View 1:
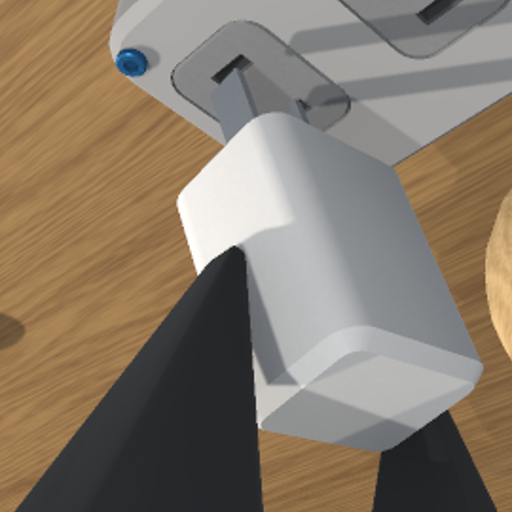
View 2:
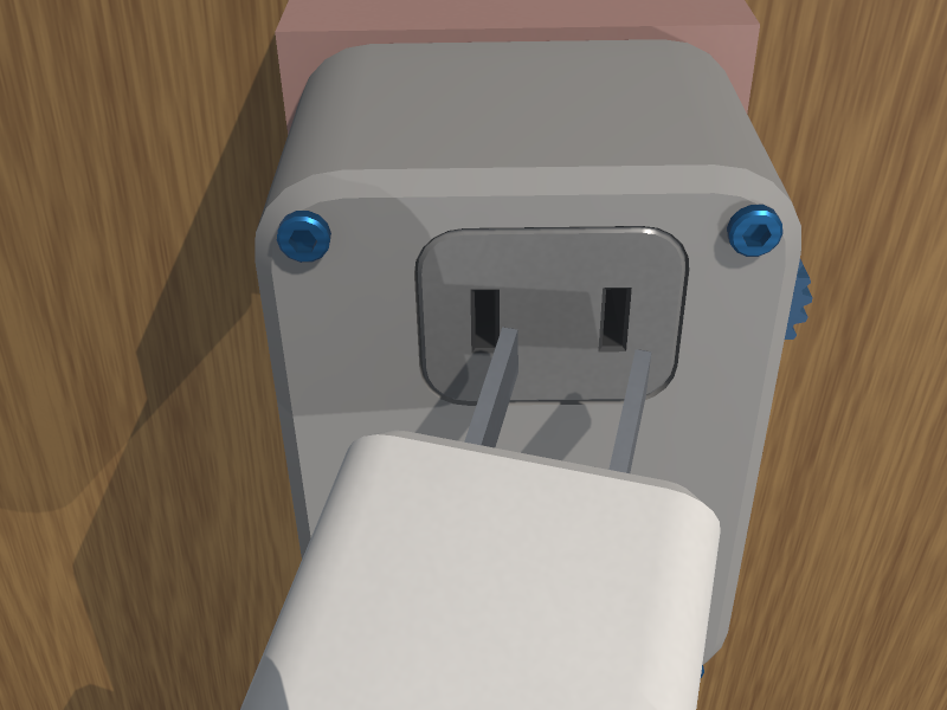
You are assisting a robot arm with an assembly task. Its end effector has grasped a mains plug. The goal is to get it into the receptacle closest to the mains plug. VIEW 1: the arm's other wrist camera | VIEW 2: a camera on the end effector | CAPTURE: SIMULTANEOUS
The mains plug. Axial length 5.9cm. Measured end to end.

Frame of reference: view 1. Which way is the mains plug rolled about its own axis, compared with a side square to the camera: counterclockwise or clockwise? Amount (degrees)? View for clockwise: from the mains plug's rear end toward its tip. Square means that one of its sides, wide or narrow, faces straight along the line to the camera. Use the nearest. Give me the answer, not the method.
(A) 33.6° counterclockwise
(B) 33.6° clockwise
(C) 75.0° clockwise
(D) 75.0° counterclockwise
A
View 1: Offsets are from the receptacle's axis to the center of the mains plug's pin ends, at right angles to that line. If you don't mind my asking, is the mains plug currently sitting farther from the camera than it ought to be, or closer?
closer
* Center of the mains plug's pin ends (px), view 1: (255, 96)
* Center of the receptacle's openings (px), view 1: (261, 93)
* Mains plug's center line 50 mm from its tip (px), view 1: (351, 352)
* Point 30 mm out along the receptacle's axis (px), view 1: (242, 236)
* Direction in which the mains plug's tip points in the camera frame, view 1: [-0.30, -0.82, 0.49]
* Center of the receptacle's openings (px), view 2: (549, 321)
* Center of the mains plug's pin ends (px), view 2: (575, 358)
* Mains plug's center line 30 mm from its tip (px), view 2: (500, 641)
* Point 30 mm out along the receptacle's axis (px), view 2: (573, 544)
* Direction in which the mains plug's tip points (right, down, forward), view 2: [0.26, -0.74, 0.62]
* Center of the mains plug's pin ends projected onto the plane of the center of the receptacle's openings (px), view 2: (572, 335)
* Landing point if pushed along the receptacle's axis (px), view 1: (258, 80)
